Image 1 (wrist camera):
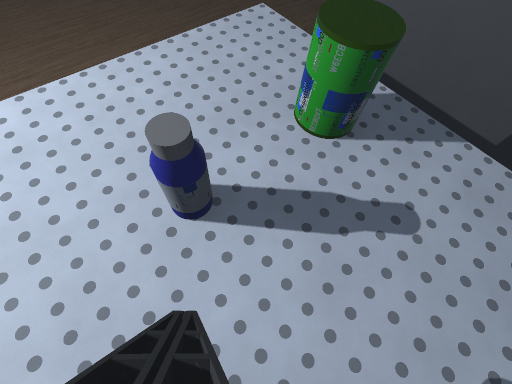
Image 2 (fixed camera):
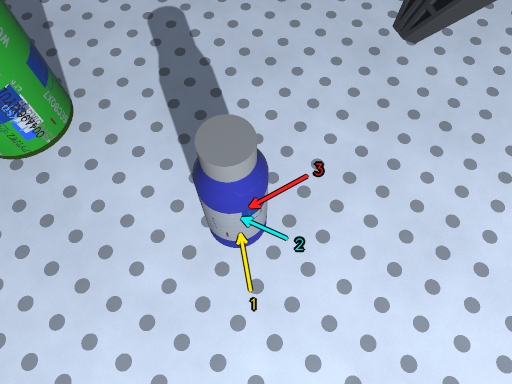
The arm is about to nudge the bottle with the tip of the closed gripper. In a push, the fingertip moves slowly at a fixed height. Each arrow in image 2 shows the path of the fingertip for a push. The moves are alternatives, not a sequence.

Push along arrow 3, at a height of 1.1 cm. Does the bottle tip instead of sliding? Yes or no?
No

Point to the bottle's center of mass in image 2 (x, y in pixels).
[233, 191]

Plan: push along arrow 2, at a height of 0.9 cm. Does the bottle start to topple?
No
